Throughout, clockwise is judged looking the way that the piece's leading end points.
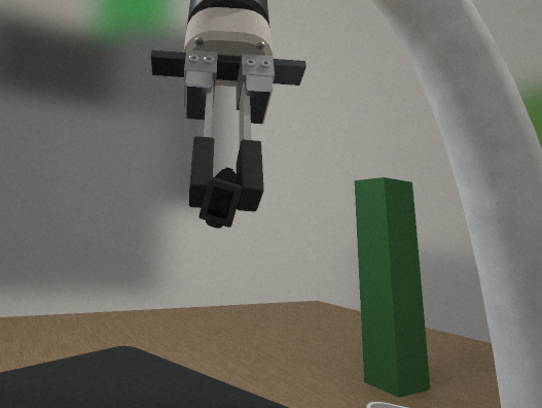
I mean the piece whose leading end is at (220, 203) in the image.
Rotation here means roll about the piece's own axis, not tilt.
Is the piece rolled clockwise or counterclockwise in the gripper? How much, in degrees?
Counterclockwise, 12°

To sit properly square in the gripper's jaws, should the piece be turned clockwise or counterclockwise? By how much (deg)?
Clockwise, 12°
